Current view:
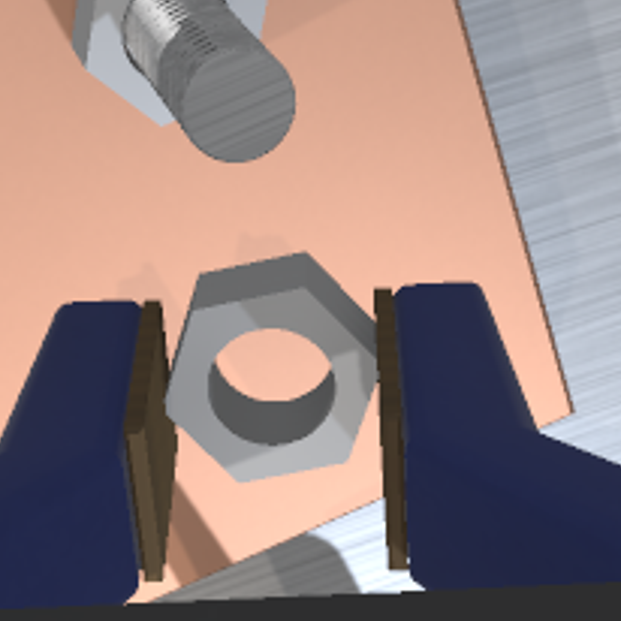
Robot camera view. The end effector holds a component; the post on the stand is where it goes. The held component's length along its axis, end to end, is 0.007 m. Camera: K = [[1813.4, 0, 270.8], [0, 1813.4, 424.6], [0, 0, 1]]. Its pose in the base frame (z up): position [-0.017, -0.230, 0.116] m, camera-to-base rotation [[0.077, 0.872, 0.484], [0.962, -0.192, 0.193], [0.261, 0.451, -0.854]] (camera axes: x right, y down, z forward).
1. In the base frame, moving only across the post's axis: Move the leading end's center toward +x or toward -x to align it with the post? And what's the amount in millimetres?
17 mm -x
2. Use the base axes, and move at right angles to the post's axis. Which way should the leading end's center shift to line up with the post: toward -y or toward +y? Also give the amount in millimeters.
0 mm
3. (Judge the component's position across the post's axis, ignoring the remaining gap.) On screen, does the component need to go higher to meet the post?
Yes
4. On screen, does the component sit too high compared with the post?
No
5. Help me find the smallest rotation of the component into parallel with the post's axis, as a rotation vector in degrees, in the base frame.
[-16, 3, 0]
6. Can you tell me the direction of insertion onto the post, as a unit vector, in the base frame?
[0.00, 0.00, -1.00]
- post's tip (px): (240, 108)
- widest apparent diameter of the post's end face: 118 px
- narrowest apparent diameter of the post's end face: 109 px
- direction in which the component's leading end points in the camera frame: [0.03, -0.44, 0.90]
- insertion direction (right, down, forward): [-0.26, -0.45, 0.85]
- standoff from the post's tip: 2 mm
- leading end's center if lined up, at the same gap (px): (248, 117)
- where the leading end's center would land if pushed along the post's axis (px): (266, 334)
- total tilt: 17 degrees
